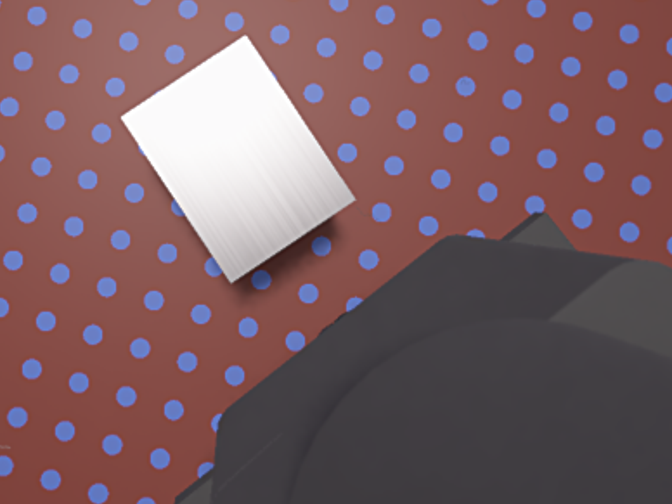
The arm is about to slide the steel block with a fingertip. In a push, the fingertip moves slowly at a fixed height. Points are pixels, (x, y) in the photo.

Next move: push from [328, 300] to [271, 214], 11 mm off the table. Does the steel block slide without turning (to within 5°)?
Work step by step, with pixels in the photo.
In the photo, it goes mostly up.
The center of mass is at [238, 164].
The push's line passes through the center of mass.
Pushing up, through the center of mass, slides it with almost no turn.
Answer: Yes.
